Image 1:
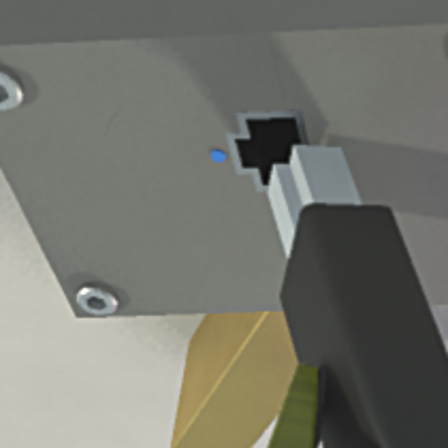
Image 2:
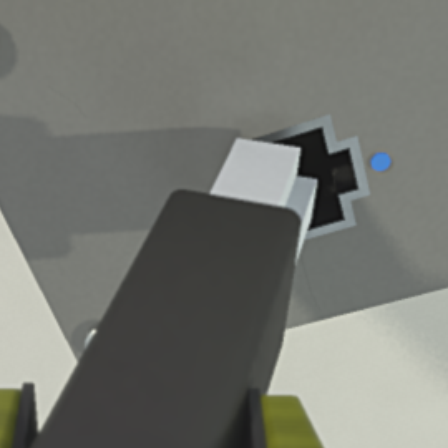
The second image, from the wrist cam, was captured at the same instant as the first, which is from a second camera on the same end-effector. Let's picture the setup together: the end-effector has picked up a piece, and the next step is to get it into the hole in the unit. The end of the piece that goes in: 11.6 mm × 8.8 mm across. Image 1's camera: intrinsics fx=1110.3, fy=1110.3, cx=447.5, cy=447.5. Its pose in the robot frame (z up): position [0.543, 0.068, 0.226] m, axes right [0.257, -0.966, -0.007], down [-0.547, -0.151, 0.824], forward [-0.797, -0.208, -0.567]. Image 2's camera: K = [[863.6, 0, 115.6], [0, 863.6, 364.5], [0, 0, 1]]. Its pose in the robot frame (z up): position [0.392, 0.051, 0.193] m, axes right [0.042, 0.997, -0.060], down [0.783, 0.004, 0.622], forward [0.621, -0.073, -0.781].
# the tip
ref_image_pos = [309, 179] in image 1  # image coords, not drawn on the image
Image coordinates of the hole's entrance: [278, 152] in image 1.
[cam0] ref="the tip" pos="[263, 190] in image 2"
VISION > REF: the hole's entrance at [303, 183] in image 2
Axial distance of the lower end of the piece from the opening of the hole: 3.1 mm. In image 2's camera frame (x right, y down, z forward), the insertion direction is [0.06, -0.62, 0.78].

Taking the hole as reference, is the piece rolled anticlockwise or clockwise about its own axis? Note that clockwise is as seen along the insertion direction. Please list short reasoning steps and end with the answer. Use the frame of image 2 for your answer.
Across its tip, its midline runs from [223, 183] to [303, 197]
Matched to the hole, that would run from [225, 195] to [303, 183]
So it's rolled about 21° clockwise
Answer: clockwise

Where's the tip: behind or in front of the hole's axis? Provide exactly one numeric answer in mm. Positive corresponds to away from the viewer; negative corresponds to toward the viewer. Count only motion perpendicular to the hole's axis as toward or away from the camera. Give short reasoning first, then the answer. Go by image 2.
Image 2: tip at [263, 190], hole at [303, 183]
Image 1: tip at [309, 179], hole at [278, 152]
Let g be the gap along the axis, d the offset away from image 2's camera, and s the offset to the right in image 2
s ≈ -4.3 mm
In image 2 it looks -0.5 mm out along the axis: 0.47 g + 0.88 d + 0.04 s = -0.5
In image 1 it looks 2.9 mm out along the axis: 0.66 g - 0.73 d + 0.16 s = 2.9
Solving: g = 3.2 mm, d = -2.1 mm
Answer: -2.1

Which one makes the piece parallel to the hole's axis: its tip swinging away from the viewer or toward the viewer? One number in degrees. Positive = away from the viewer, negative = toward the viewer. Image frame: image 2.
+1

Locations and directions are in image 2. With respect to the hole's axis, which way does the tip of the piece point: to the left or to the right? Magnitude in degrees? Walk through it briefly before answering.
Tip at [263, 190]
30 mm back along its center line: [185, 376]
If it were straight, that would be at [290, 362]
The difference has a component of 106.6 px to the left
At about 12.13 px/mm, that's 106.6 / 12.13 = 8.8 mm
Its tail end leans asin(8.8 / 30) = 17° that way, so its tip points to the right
Answer: right, 17°
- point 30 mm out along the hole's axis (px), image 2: [342, 347]
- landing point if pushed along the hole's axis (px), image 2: [261, 176]
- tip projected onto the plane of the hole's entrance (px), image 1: [310, 163]

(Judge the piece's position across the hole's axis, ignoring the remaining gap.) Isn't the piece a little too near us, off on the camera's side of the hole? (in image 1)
No

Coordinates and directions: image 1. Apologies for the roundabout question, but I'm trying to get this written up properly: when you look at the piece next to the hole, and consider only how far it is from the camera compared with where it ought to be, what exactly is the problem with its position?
It's too far from the camera

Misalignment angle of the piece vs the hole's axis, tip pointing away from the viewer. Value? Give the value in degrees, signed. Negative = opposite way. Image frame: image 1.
+4
